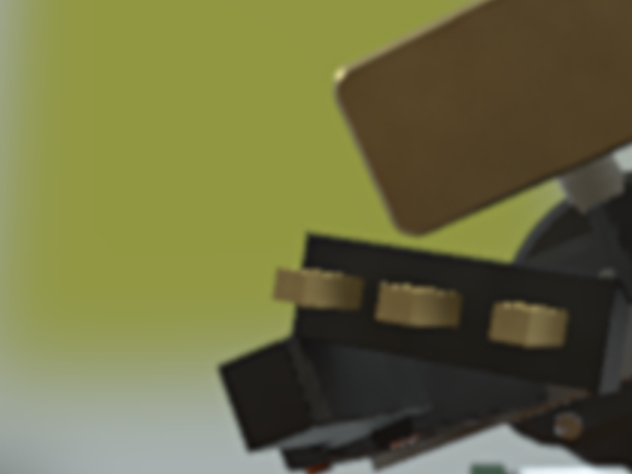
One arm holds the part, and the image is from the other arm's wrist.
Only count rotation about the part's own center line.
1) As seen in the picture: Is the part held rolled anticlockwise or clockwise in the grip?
clockwise

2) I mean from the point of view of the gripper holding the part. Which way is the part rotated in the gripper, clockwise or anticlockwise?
anticlockwise
